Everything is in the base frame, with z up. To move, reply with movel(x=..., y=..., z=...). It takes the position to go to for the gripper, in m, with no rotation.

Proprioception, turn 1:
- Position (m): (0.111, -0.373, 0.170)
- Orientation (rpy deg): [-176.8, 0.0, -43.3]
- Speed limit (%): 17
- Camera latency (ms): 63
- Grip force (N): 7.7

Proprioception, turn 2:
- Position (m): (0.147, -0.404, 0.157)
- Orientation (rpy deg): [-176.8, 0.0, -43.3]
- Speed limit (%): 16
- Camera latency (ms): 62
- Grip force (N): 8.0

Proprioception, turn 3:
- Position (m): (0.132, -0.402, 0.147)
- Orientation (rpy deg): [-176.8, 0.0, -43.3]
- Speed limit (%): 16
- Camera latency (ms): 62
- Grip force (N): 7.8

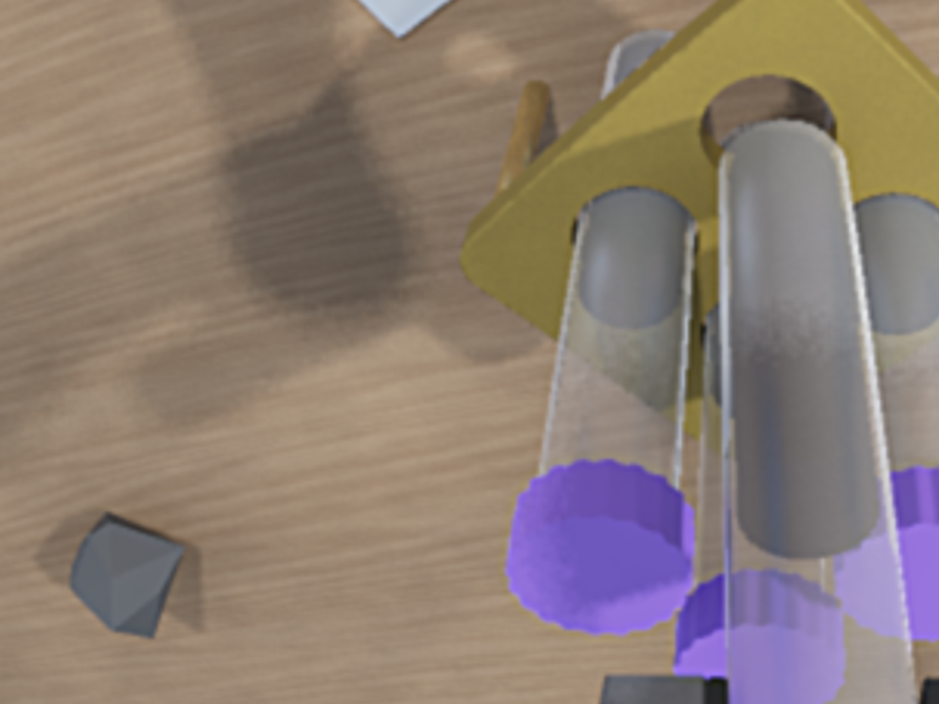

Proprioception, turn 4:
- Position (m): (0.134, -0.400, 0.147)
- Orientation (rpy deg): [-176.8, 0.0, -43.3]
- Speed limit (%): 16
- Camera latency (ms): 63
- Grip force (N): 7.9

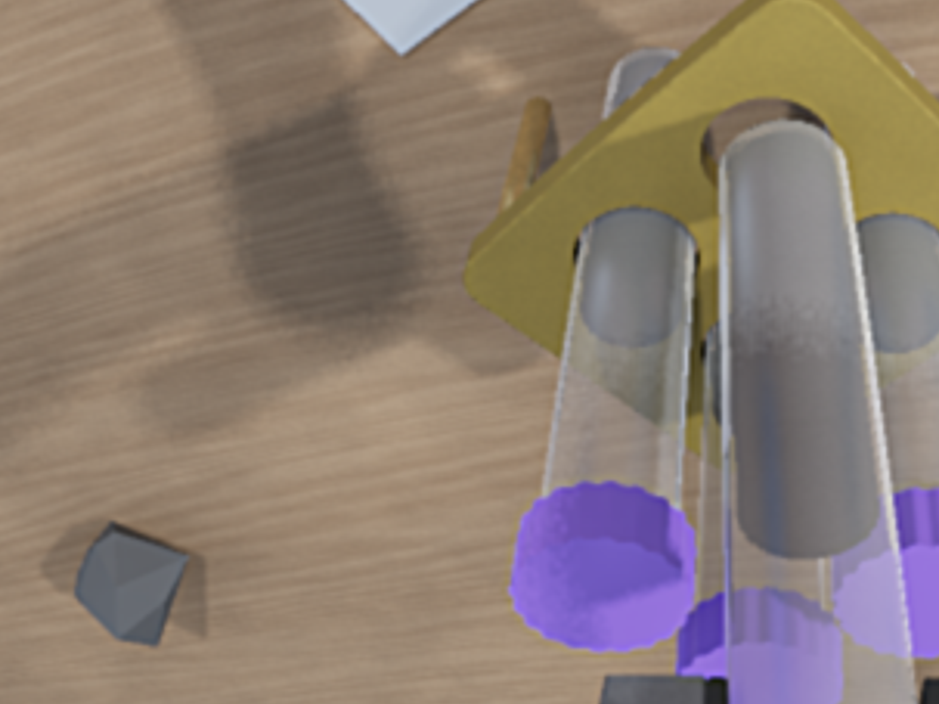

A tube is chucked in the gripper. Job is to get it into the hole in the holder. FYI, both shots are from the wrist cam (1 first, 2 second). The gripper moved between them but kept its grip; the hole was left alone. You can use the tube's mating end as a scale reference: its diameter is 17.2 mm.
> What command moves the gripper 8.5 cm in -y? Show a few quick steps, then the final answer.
Now at (0.134, -0.400, 0.147)
Move by (0.000, -0.085, 0.000)
x: 0.134 + 0.000 = 0.134
y: -0.400 - 0.085 = -0.485
z: 0.147 + 0.000 = 0.147
=> movel(x=0.134, y=-0.485, z=0.147)

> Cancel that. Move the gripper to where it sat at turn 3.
movel(x=0.132, y=-0.402, z=0.147)
